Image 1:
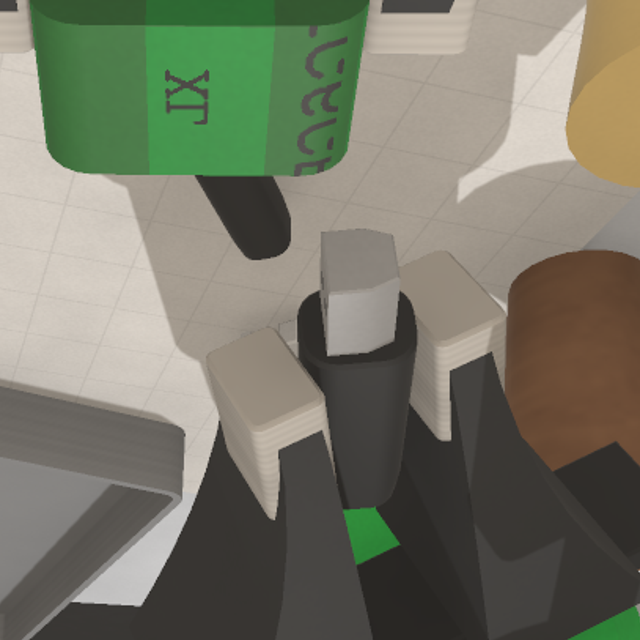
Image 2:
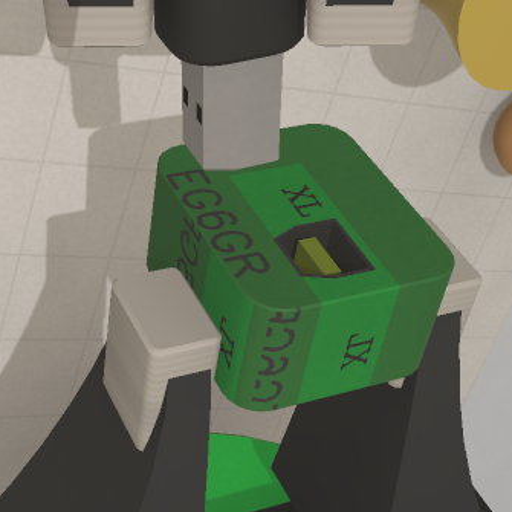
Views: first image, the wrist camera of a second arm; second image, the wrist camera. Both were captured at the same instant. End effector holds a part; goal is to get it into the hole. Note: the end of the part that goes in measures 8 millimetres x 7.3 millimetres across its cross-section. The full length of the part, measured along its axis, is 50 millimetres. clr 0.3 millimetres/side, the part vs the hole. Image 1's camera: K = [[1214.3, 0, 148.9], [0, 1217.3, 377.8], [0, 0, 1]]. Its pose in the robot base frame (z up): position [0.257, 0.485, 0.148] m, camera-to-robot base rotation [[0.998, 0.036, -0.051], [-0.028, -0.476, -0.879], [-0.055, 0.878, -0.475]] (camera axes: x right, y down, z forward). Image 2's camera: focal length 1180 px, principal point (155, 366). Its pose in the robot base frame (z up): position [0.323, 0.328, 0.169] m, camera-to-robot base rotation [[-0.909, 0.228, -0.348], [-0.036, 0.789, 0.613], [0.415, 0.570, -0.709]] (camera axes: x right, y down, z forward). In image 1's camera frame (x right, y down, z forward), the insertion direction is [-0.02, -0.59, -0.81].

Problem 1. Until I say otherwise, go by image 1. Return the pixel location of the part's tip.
(360, 258)

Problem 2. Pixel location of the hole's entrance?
(214, 113)

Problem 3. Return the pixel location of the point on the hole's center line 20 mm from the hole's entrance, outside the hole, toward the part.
(210, 261)

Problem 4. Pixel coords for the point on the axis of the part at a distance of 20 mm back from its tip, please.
(354, 361)

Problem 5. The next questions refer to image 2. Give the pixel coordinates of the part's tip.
(227, 149)

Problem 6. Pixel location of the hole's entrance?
(321, 250)

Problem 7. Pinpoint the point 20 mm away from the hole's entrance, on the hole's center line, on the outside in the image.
(358, 98)

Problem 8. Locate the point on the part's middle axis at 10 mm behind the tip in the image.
(228, 55)

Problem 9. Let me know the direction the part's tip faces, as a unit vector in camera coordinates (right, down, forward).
[0.03, 0.74, 0.67]

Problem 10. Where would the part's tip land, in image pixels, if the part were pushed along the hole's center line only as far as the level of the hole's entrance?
(205, 284)

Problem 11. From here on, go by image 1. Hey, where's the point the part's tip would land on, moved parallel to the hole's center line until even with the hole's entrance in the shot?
(384, 127)

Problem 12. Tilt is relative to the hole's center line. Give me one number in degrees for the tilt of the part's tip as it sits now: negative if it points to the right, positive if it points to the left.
+5°

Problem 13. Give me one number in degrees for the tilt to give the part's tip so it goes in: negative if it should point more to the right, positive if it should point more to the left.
-5°

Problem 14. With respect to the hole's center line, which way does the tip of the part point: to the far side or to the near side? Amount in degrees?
6° to the near side

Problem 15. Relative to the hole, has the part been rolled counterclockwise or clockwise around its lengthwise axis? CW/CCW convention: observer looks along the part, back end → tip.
clockwise

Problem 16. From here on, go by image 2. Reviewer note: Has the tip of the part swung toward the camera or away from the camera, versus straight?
The tip has swung 2° toward the camera.
